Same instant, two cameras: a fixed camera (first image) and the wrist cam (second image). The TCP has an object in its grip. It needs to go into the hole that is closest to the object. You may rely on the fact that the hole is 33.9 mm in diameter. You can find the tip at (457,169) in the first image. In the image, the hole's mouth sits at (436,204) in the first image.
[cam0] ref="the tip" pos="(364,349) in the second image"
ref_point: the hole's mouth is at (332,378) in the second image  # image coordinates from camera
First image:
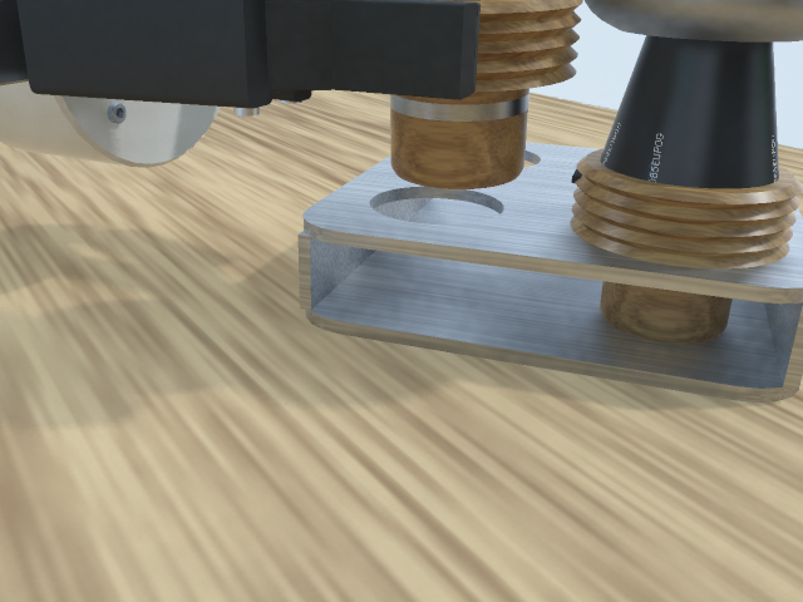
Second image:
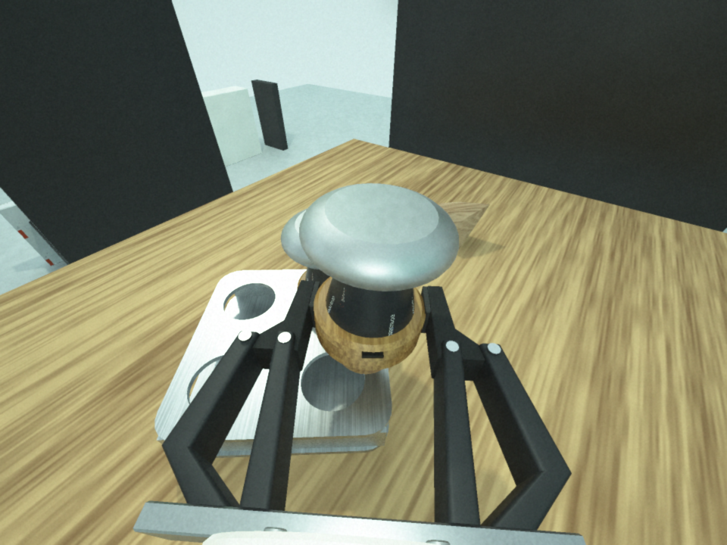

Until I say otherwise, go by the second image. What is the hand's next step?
Swing the object's tail end 3° to the left, pivoting on its tip. Shift the object 17.3 mm to the left and 8.0 mm toward the viewer. Then push it straight in.
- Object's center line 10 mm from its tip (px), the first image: (458,125)
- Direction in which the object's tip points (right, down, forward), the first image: [0.00, 0.90, 0.44]
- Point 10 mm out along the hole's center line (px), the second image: (331,369)
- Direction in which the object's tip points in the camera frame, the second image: [-0.06, 0.72, 0.69]
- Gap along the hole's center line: 13.6 mm
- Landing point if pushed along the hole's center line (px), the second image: (364,362)
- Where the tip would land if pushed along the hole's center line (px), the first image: (453,227)
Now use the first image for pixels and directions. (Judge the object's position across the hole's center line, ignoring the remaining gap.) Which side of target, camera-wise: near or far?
Near.
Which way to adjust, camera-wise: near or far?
Far.
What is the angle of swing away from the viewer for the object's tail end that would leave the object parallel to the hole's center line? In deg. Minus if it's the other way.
3
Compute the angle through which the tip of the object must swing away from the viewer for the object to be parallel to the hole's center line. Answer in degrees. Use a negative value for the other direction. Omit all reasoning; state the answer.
-3
